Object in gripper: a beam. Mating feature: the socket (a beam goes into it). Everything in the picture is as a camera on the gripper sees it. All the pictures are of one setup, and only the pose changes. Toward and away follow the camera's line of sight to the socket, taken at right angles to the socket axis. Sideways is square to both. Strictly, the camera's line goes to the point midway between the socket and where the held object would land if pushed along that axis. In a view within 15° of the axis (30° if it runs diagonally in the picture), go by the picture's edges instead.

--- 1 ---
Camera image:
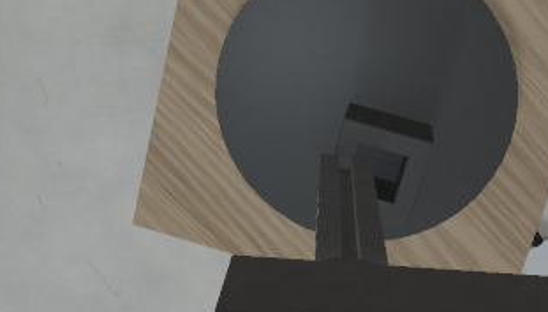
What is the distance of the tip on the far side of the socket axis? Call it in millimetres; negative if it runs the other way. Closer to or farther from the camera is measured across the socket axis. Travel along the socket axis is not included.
2.0

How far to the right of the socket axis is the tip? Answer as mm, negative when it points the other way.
-9.5

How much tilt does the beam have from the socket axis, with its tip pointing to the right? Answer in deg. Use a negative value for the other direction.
-6

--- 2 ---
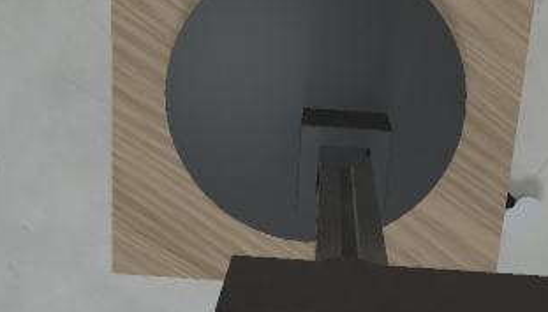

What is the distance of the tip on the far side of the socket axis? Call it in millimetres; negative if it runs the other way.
0.0

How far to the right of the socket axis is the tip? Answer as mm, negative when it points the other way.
0.0

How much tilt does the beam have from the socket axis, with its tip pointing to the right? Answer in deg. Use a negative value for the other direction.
0

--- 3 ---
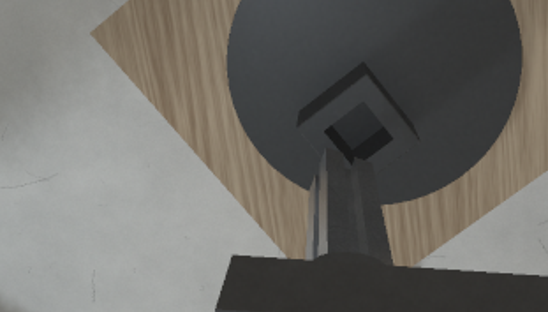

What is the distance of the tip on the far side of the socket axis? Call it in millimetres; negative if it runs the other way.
8.6

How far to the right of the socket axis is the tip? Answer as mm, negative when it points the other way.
-7.0

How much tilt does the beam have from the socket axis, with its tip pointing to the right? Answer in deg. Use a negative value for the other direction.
0

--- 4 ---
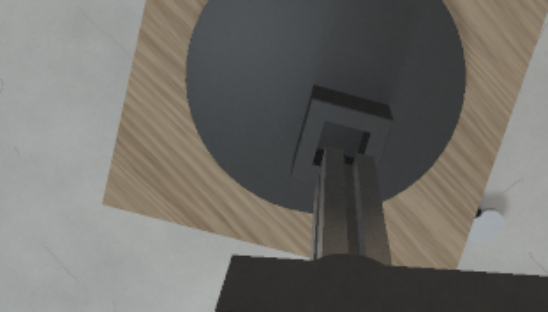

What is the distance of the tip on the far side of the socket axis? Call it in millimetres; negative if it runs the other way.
0.1

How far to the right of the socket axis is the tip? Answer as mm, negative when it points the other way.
0.5

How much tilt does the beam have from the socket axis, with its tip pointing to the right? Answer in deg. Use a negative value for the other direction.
0

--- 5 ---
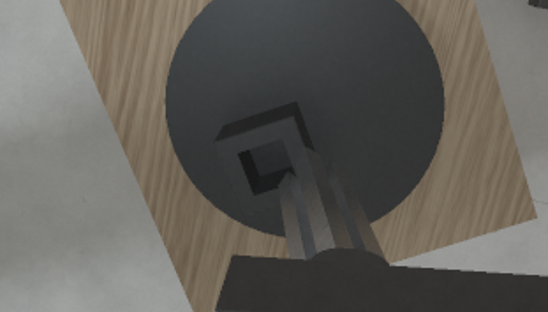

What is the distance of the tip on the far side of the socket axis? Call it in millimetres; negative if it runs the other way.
-7.7

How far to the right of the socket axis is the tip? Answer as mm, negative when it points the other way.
14.5

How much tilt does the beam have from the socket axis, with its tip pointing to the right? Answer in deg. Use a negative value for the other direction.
-7

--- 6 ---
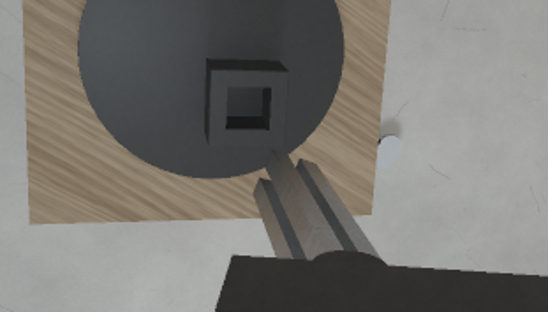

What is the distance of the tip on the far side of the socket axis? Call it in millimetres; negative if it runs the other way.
9.8

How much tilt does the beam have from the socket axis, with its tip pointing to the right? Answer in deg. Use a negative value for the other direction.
0

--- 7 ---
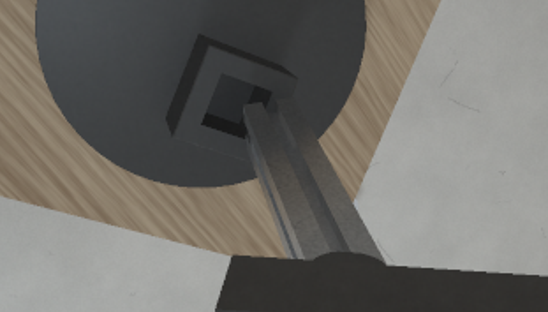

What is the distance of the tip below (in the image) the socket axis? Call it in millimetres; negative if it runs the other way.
4.7

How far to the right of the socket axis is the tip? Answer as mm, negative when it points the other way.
9.0

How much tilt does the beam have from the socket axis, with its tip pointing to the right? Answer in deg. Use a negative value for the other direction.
1

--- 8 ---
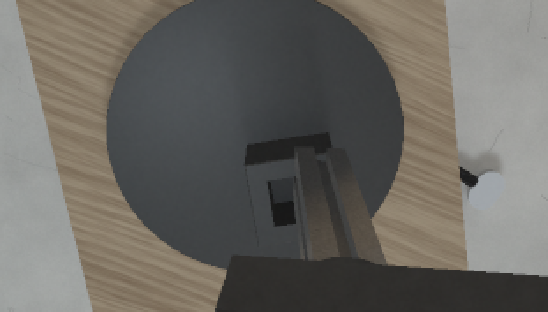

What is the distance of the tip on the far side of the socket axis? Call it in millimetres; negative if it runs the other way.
-12.6

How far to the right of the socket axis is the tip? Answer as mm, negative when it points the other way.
8.4

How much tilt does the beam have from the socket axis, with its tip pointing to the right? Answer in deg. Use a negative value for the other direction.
-1
